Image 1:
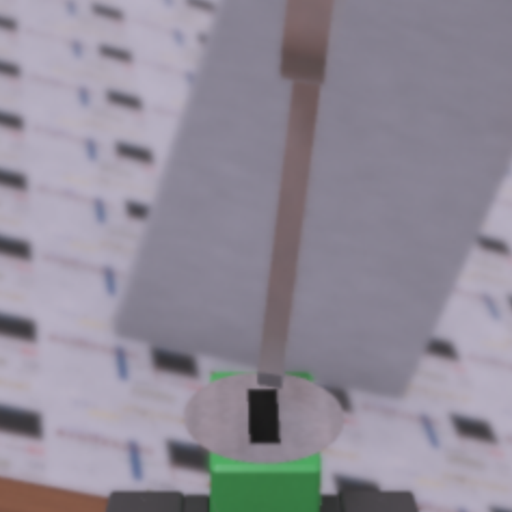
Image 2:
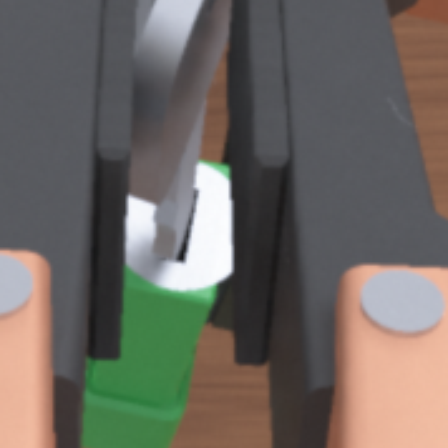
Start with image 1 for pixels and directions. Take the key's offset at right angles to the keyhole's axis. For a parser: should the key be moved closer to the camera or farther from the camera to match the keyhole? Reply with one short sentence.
It should be moved closer to the camera.
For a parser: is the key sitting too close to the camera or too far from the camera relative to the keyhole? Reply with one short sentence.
It is too far from the camera.
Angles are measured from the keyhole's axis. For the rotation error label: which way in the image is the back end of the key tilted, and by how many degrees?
Right, 5°
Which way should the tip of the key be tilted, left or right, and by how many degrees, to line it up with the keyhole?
Right, 5 degrees
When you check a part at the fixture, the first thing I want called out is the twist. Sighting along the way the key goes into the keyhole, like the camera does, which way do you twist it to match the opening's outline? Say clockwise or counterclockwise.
counterclockwise
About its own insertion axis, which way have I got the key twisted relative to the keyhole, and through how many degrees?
Clockwise, through 9 degrees.
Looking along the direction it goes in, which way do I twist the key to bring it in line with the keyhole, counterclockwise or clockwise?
Twist it 9° counterclockwise.
